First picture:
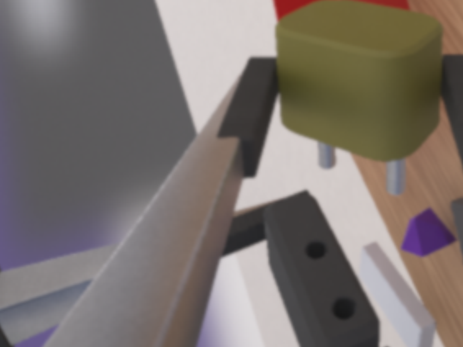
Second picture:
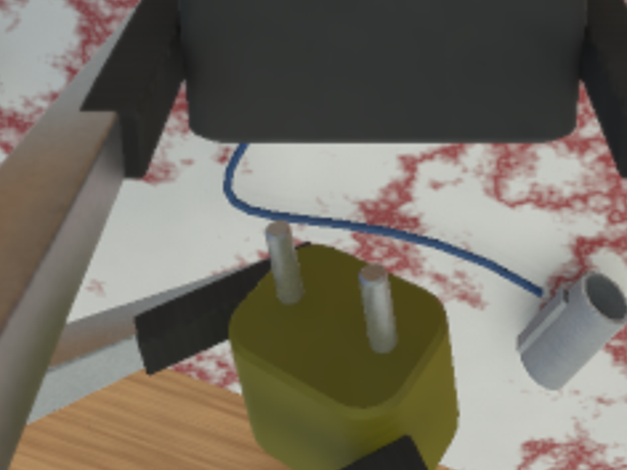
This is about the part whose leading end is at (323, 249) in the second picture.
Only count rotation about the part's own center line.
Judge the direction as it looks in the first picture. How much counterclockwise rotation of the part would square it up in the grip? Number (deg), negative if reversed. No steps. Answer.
+31

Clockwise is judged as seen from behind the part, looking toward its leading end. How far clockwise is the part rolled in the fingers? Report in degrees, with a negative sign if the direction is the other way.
+31

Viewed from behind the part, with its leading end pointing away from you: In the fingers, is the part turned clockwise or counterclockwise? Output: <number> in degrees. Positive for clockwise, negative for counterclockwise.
+31

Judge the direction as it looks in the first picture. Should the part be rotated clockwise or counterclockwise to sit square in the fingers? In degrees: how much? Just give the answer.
counterclockwise, 31°
